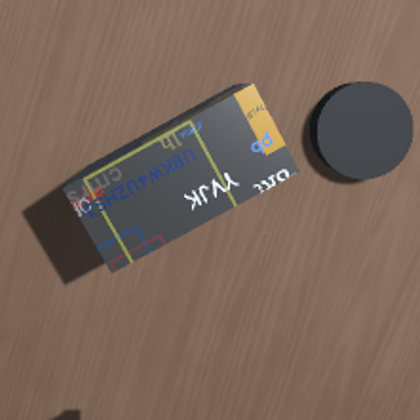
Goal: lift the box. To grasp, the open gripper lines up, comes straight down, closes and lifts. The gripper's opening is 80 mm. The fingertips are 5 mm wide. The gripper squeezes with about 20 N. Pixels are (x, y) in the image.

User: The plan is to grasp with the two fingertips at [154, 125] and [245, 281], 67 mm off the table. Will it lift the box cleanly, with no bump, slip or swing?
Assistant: Yes.
